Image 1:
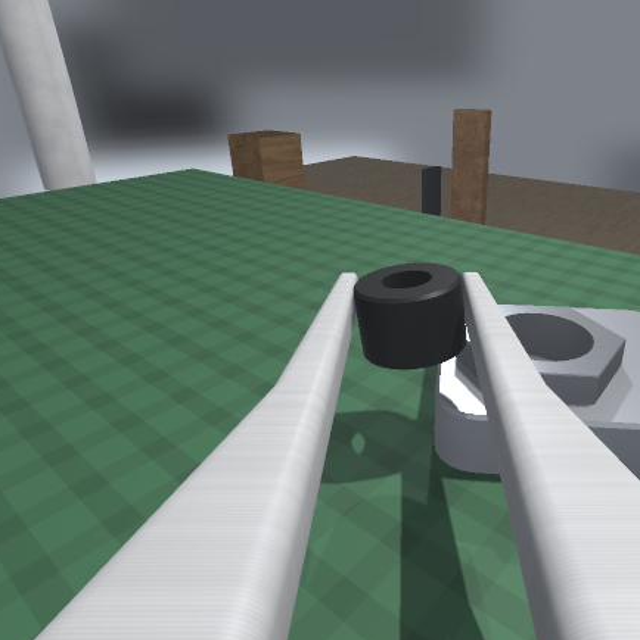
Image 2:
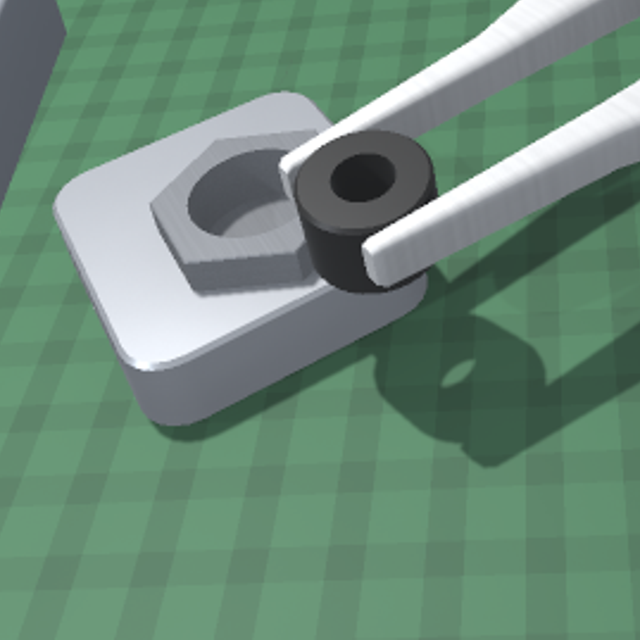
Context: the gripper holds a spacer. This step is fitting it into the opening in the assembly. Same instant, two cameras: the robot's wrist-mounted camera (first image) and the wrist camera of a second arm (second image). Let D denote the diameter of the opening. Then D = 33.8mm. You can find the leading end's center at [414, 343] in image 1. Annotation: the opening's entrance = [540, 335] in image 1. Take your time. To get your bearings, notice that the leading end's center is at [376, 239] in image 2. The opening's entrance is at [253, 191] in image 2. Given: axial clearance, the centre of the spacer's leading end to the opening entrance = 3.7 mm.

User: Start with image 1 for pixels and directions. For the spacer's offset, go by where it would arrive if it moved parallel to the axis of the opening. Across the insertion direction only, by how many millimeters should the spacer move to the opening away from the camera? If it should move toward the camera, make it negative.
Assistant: +18 mm
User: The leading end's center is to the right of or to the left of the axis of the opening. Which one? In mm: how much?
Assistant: 39 mm left
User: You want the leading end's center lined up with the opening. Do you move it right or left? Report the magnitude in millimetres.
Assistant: 39 mm right
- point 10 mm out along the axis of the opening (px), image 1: [543, 307]
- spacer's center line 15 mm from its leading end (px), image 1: [408, 298]
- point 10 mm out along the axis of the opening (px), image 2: [244, 161]
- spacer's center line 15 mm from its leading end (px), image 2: [367, 195]
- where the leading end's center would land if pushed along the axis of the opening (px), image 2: [379, 251]
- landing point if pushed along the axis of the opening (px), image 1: [414, 354]
